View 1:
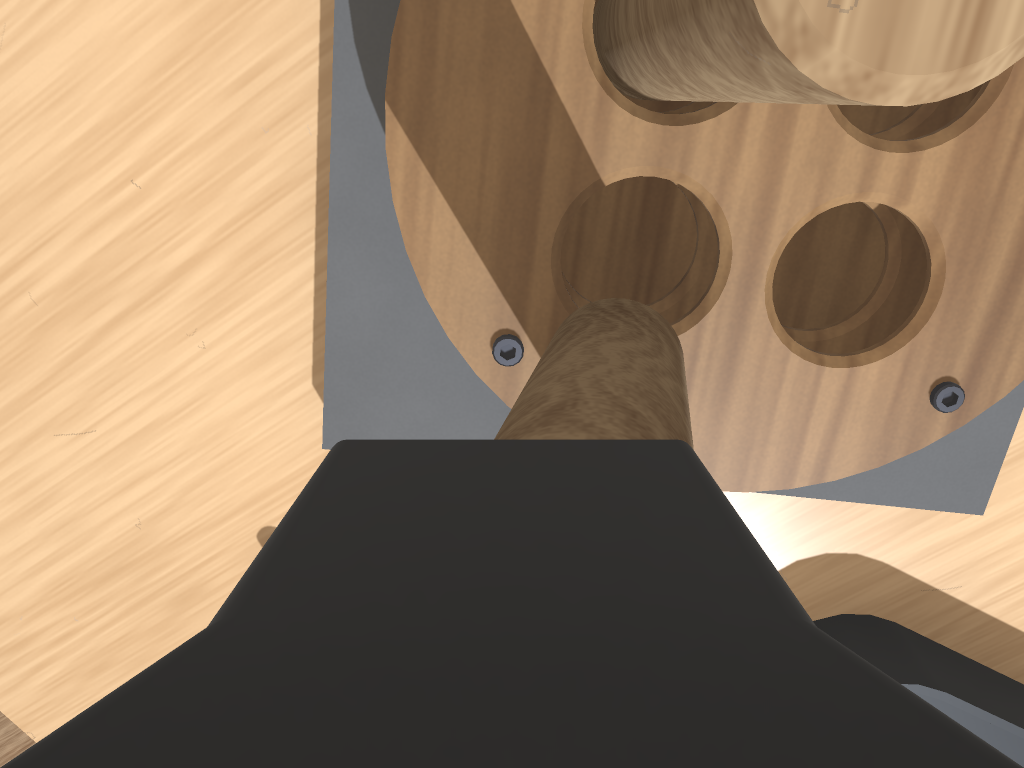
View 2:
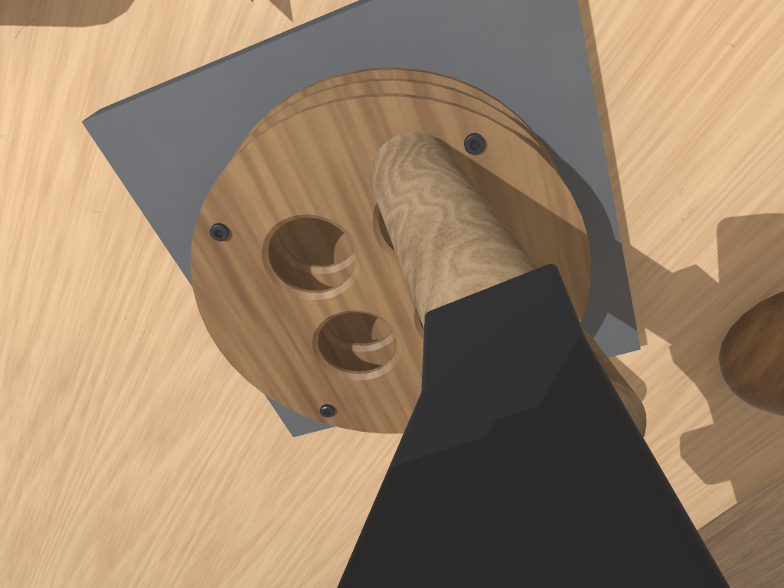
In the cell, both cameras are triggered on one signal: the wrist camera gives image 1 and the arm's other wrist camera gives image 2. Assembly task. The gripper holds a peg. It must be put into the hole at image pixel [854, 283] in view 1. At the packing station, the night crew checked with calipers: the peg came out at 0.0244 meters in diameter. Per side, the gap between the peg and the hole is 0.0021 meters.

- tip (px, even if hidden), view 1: (615, 362)
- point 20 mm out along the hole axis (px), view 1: (908, 313)
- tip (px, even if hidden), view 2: (410, 171)
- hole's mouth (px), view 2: (311, 259)
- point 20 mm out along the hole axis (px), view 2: (301, 293)
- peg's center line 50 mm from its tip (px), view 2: (454, 251)
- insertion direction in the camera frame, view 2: [0.02, -0.56, 0.83]
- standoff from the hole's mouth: 3.0 mm
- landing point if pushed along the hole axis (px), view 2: (410, 167)
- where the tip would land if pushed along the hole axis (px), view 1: (613, 356)

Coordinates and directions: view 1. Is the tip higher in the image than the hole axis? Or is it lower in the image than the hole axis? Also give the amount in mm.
lower, 13.9 mm

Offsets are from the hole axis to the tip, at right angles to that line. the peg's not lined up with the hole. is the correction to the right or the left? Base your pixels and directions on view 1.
to the right

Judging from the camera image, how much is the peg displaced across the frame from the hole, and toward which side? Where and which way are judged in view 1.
42.8 mm toward the left

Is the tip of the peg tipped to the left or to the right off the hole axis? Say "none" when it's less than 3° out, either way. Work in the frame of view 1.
right

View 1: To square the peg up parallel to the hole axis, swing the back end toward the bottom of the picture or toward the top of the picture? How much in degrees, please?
down, 3°

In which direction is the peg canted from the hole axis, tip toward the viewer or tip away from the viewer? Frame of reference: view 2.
away
